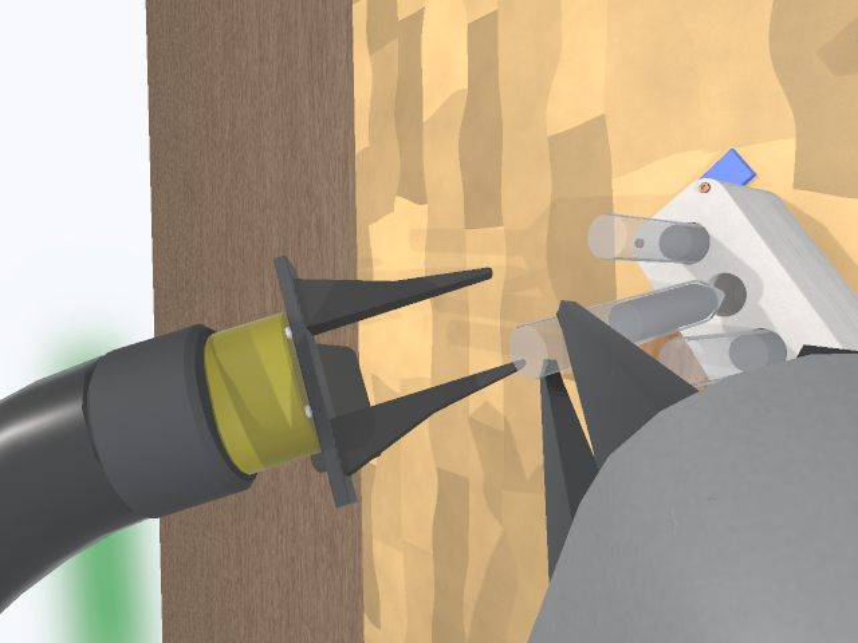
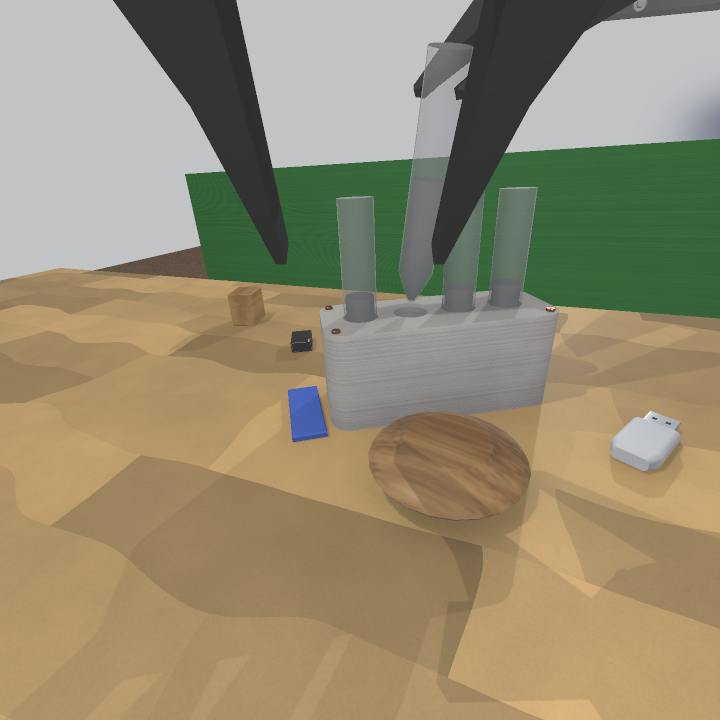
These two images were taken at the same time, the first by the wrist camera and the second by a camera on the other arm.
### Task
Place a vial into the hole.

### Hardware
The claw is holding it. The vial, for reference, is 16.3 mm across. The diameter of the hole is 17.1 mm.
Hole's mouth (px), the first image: (723, 294)
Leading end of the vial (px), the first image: (719, 295)
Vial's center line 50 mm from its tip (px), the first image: (635, 320)
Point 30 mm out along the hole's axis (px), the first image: (682, 295)
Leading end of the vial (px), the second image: (411, 300)
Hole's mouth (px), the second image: (410, 311)
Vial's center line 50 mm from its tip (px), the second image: (427, 193)
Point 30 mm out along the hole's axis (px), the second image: (410, 251)
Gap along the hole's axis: 5.6 mm
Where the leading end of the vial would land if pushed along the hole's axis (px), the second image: (410, 311)
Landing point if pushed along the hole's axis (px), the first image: (726, 295)

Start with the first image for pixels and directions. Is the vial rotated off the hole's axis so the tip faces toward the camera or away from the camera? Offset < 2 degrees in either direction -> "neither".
Toward

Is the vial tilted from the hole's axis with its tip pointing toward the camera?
Yes

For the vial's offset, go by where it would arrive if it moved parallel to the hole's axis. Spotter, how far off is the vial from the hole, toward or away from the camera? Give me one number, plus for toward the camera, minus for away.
+1.1 mm

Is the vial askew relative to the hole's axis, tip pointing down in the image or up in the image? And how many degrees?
Up, 9 degrees

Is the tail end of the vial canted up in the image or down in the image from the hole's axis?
Down

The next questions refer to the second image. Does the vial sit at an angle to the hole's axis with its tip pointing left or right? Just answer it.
Left

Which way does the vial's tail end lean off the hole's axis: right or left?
Right
